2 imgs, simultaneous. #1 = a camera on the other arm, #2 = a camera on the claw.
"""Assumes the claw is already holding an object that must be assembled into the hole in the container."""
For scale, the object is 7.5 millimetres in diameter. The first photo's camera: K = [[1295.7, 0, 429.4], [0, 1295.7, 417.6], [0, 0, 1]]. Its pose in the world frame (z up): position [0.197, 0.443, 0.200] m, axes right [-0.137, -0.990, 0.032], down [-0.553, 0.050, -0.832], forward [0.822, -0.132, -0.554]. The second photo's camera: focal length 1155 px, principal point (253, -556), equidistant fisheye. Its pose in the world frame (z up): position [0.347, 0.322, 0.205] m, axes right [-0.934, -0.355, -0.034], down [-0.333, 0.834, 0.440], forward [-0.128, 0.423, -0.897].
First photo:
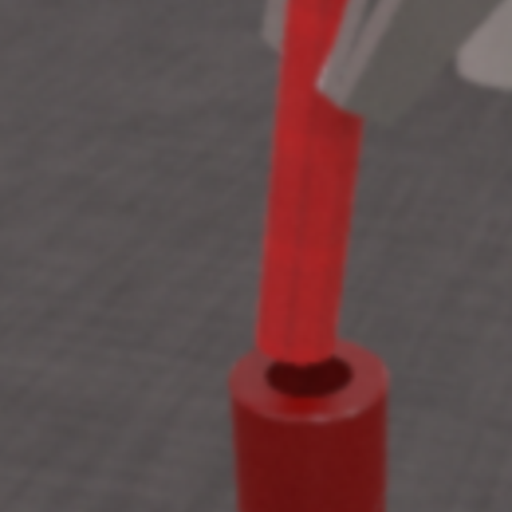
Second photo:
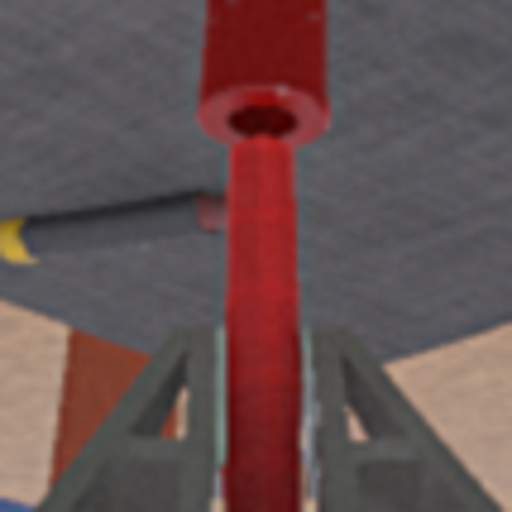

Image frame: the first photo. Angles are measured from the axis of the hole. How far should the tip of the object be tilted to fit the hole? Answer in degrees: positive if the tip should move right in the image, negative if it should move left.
+7°
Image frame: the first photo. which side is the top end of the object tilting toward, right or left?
right
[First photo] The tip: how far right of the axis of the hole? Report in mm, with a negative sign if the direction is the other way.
-1
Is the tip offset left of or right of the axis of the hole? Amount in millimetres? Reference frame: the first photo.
Left, 1 mm
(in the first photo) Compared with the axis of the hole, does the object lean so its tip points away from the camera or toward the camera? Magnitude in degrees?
Toward, 1°
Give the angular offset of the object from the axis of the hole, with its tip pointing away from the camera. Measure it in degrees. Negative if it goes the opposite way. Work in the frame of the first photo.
-1
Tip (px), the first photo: (295, 343)
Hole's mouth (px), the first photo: (309, 374)
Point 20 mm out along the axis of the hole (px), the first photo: (304, 182)
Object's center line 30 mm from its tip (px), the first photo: (329, 29)
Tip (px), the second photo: (261, 154)
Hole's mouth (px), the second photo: (262, 122)
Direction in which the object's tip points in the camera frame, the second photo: [0.00, -0.33, 0.94]
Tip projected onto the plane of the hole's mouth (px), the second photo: (262, 128)
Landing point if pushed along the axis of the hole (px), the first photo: (296, 377)
